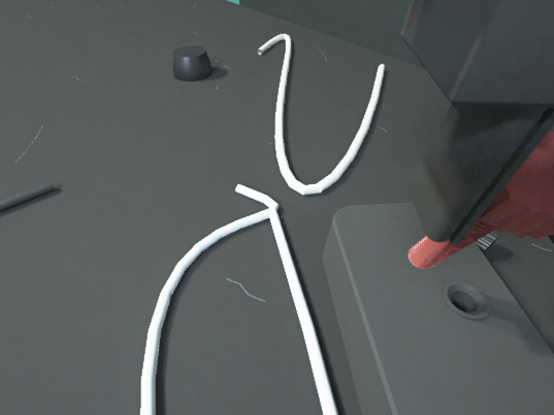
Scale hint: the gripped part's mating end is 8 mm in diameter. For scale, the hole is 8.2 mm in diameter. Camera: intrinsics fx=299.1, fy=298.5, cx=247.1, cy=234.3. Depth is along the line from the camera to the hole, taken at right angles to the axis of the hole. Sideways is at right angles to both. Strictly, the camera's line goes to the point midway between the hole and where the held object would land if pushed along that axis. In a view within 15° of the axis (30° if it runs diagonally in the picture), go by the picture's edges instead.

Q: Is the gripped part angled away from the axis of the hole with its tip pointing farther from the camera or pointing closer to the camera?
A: Farther
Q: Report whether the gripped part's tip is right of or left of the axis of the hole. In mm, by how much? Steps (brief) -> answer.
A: Tip at (421, 257), hole at (466, 298)
Gap along the axis ≈ 19.3 mm
Pushed straight in, it lands at (398, 290)
Its miss has a component of 57.4 px left
Scale that way ≈ 3.37 px/mm
Offset = 57.4 / 3.37 = 17.0 mm
So: 17.0 mm left
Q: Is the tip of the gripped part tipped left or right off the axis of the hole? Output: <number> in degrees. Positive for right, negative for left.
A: -12
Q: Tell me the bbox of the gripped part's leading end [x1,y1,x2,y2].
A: [407, 245, 434, 269]
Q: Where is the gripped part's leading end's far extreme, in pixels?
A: (428, 249)
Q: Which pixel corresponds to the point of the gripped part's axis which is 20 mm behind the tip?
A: (461, 229)
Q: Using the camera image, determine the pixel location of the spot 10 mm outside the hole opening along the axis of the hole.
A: (483, 283)
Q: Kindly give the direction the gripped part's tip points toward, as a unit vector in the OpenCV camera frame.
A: [0.04, 0.41, 0.91]
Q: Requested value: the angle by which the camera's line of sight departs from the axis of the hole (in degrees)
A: 44
